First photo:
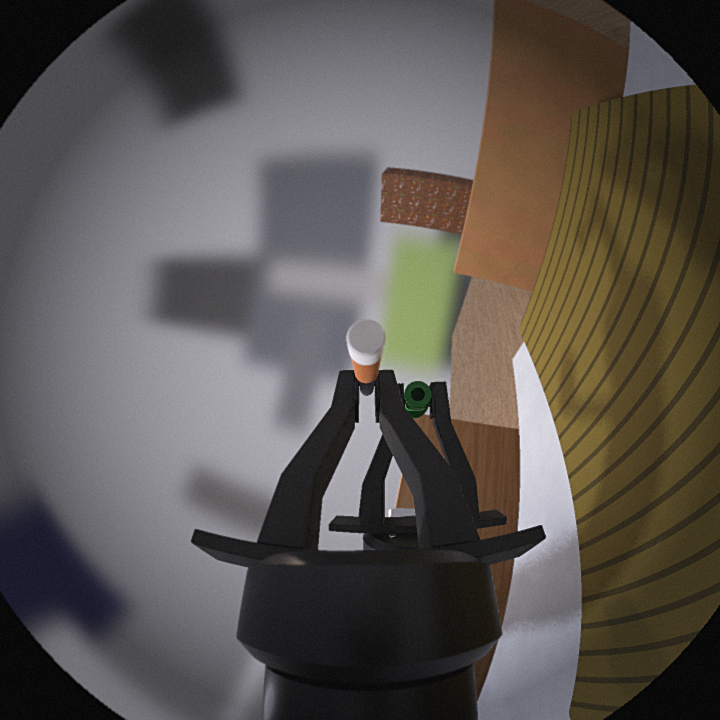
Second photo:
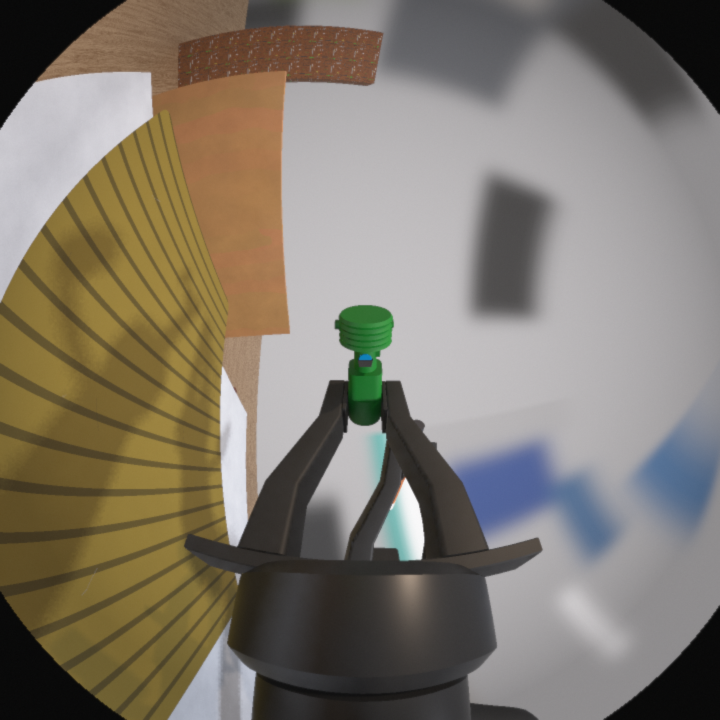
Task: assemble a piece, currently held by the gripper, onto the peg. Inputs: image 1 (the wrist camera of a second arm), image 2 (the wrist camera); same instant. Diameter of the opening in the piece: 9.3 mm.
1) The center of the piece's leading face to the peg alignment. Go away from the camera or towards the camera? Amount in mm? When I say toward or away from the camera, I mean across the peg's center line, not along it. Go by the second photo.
Away, 11 mm
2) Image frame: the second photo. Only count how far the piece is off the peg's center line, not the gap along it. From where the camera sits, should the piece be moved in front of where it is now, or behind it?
behind
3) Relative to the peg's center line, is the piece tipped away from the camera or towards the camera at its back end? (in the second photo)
Towards
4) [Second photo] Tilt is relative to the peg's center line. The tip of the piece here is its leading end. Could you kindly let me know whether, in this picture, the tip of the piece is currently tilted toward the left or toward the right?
The tip is tilted toward the right.
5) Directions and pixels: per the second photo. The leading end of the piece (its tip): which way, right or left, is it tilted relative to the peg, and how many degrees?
Right, 6.5°
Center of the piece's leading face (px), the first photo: (417, 394)
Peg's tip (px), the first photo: (366, 388)
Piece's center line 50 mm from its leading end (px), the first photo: (414, 403)
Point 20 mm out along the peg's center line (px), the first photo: (366, 392)
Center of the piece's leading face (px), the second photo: (364, 415)
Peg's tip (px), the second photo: (418, 424)
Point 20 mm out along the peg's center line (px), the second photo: (426, 398)
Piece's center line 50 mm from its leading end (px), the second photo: (365, 335)
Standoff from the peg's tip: 6 mm
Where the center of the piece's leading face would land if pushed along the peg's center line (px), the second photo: (363, 423)
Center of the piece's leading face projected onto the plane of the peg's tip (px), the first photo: (419, 393)
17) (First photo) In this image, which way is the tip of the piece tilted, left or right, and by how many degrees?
Left, 7.3 degrees
